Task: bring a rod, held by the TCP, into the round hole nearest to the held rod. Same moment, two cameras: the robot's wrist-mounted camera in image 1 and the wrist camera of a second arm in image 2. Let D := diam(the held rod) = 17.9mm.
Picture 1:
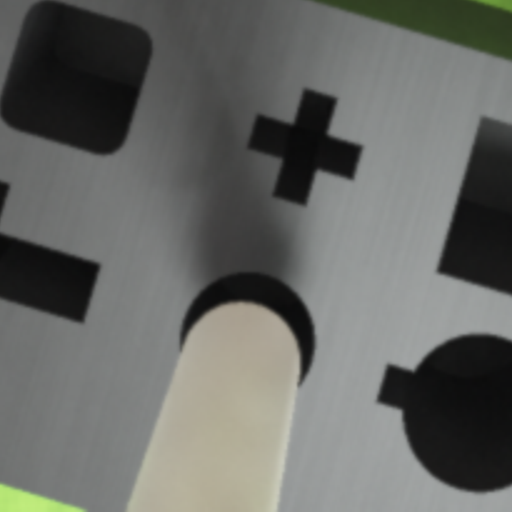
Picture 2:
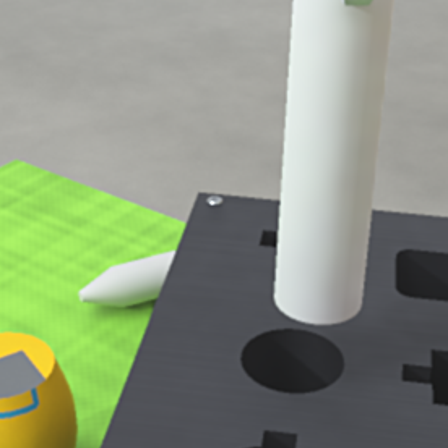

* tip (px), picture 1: (240, 363)
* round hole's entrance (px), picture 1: (247, 341)
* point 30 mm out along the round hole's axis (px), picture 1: (223, 446)
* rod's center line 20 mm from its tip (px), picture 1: (221, 437)
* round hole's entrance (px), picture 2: (292, 359)
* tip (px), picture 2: (318, 298)
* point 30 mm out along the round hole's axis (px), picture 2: (301, 239)
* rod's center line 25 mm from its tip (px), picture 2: (327, 192)
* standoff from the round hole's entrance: 16 mm
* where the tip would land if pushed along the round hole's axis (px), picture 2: (312, 360)
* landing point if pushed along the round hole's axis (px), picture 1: (252, 314)
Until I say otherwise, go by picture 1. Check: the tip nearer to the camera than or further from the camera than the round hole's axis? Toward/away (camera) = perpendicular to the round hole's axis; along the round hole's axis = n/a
nearer
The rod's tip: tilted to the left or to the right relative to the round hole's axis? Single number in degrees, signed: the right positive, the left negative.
+1
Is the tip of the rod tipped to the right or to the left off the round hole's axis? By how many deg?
1° right
